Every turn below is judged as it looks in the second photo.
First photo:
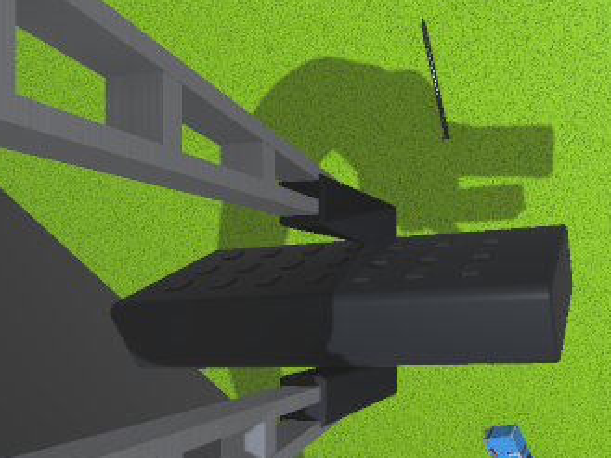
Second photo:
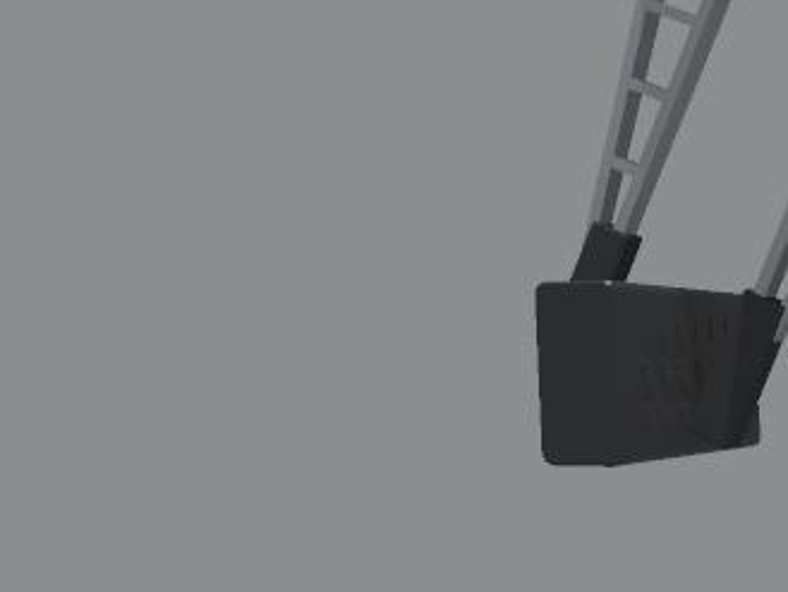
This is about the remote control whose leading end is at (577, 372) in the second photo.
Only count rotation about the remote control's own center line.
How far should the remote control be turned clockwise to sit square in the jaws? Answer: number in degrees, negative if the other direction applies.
26

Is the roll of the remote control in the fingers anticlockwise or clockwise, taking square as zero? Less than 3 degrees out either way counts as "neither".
anticlockwise
